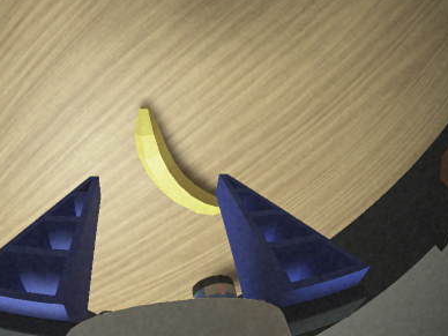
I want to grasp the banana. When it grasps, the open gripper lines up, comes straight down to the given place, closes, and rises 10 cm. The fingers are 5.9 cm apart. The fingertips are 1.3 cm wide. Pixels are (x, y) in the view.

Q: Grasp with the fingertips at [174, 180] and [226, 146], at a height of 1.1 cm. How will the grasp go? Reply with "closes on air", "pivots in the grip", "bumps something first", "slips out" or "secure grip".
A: bumps something first
